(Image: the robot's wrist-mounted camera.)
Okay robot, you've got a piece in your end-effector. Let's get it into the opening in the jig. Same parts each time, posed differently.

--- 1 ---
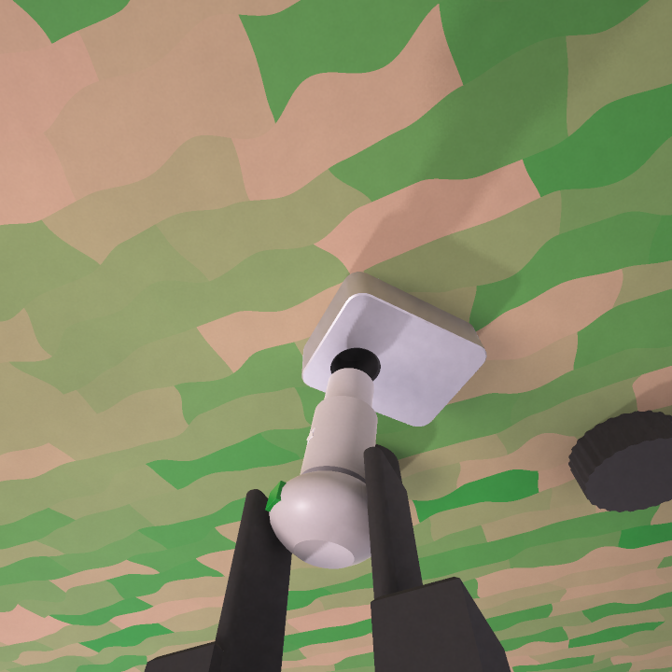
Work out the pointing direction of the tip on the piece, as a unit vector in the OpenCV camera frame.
[0.14, -0.63, 0.76]

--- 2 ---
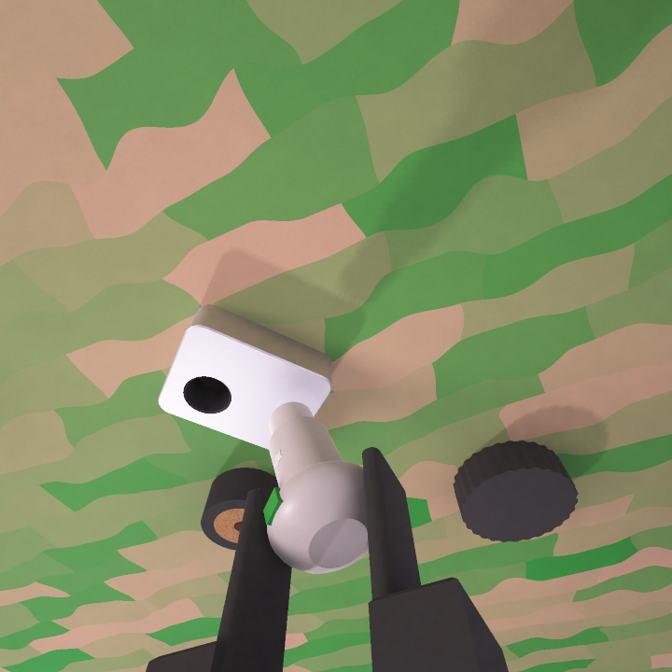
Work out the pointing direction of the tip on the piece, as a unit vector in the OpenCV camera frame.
[-0.29, -0.33, 0.90]

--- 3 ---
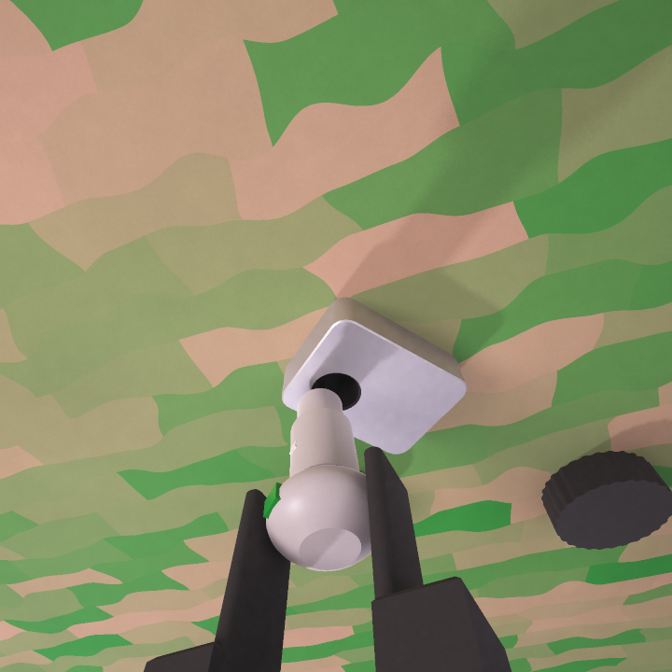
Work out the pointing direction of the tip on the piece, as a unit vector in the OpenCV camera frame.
[-0.08, -0.45, 0.89]

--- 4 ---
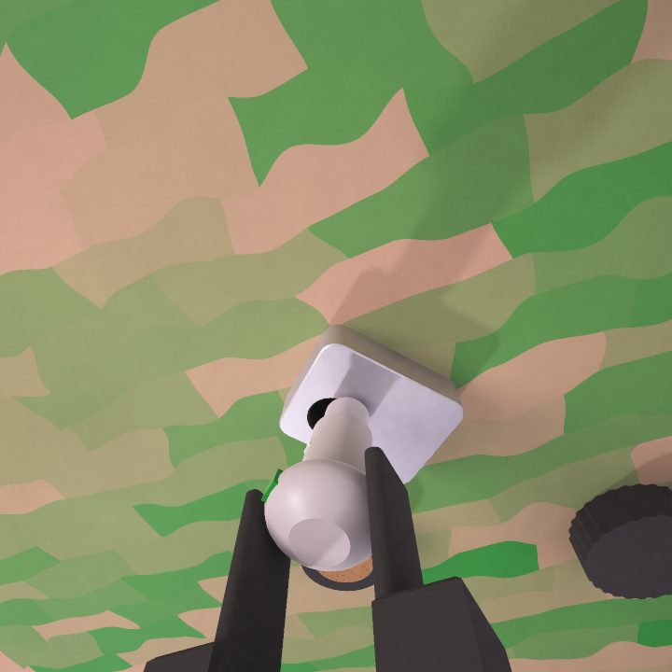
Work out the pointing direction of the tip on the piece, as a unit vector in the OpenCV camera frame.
[0.14, -0.35, 0.93]
